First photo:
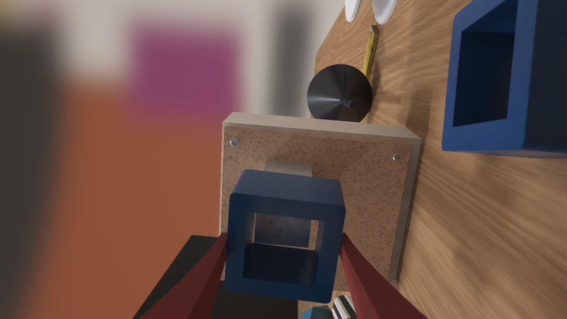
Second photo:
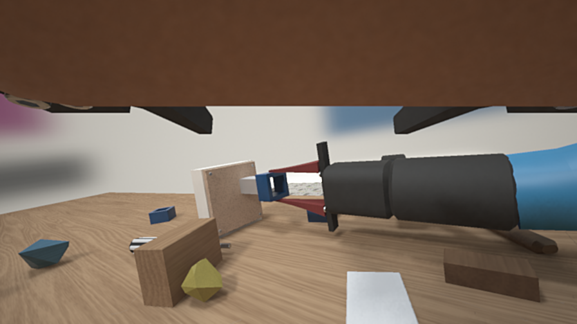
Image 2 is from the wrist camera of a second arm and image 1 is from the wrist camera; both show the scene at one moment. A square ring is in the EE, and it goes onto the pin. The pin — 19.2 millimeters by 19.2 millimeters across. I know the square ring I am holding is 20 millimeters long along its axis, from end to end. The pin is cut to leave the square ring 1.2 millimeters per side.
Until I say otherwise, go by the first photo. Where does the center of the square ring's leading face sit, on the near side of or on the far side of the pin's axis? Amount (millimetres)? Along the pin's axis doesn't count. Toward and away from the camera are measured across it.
1 mm to the near side
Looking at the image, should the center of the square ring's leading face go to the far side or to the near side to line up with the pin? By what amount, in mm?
1 mm to the far side
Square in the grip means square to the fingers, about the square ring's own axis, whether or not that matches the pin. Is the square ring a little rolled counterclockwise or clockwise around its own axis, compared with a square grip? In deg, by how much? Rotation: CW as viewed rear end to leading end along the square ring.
5.7° clockwise
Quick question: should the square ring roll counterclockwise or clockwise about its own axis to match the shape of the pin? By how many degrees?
1.3° counterclockwise
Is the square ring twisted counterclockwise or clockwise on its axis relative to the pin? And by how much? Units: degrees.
1.3° clockwise
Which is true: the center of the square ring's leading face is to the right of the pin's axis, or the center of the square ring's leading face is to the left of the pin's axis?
right
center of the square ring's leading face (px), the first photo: (286, 218)
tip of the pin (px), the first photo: (283, 220)
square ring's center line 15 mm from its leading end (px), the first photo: (283, 241)
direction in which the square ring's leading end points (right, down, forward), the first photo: [0.07, -0.30, 0.95]
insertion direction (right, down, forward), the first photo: [0.04, -0.28, 0.96]
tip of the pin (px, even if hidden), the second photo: (265, 184)
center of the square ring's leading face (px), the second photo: (267, 185)
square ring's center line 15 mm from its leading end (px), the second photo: (275, 185)
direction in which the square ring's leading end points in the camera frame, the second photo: [-0.72, 0.09, 0.69]
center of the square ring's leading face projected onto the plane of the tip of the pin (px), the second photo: (266, 185)
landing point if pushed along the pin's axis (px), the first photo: (286, 216)
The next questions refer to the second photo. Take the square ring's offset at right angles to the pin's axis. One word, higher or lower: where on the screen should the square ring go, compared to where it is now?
higher
